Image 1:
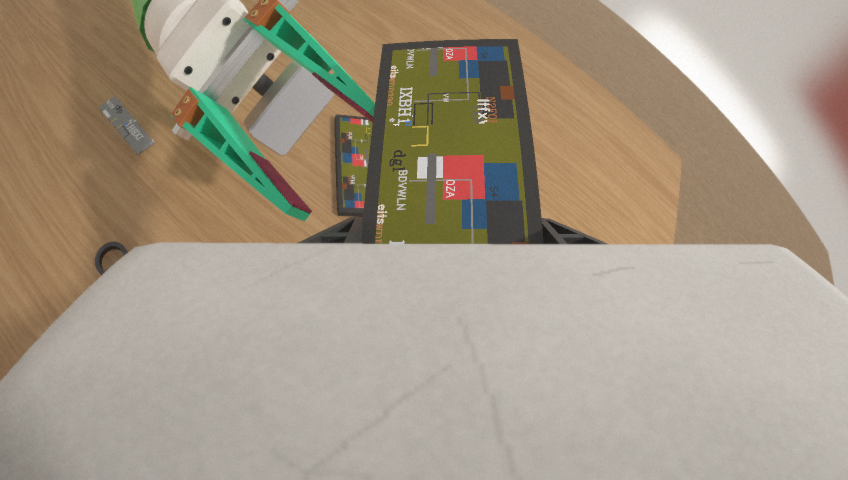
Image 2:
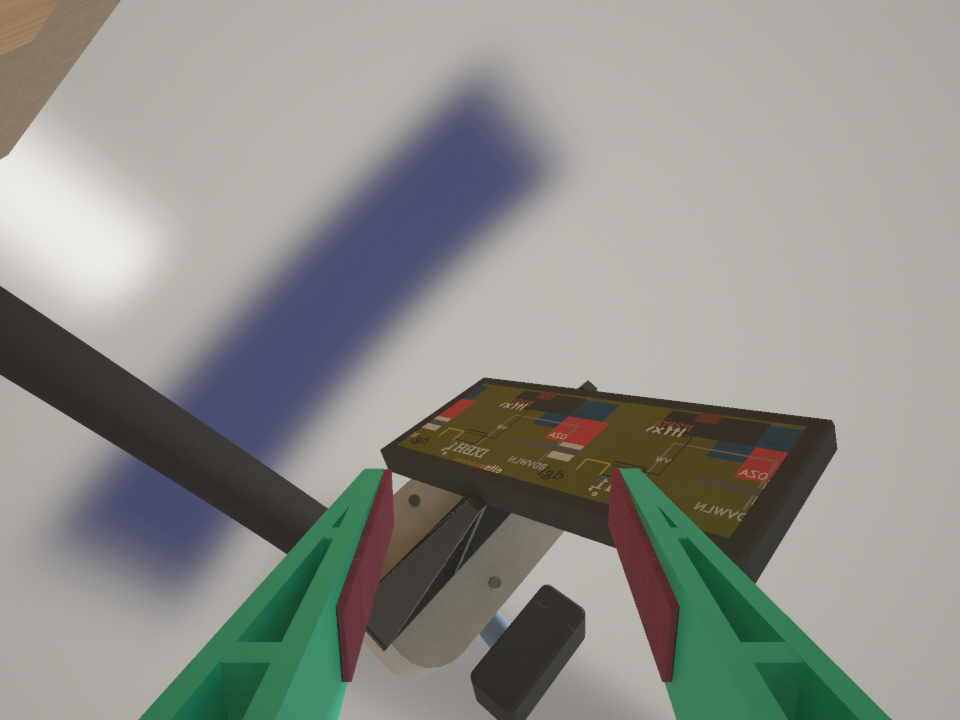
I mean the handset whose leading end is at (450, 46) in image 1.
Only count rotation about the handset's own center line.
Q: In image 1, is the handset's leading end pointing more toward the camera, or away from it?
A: Away

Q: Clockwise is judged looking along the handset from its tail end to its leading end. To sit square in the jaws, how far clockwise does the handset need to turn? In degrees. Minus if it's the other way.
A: 7

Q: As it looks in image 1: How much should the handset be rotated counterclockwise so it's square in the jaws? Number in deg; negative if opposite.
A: -7

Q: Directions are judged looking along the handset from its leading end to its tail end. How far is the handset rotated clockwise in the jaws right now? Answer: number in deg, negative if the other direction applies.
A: 7
